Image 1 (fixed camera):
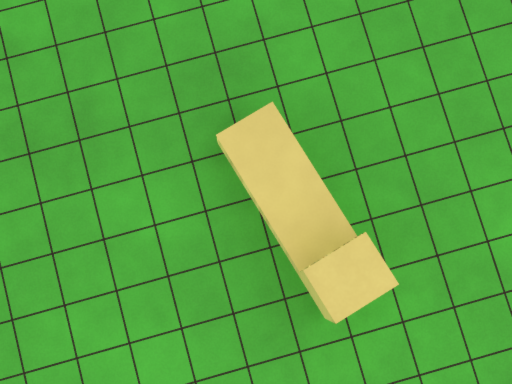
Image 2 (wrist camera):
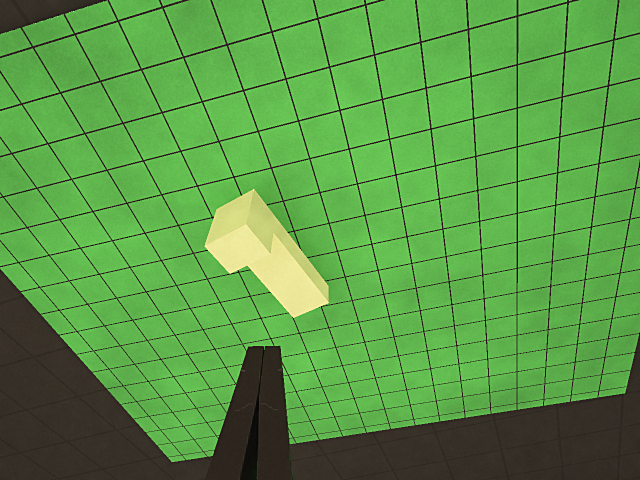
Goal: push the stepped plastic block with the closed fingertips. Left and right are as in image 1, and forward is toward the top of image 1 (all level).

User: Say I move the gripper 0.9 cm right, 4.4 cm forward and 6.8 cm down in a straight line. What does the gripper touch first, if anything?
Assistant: Nothing
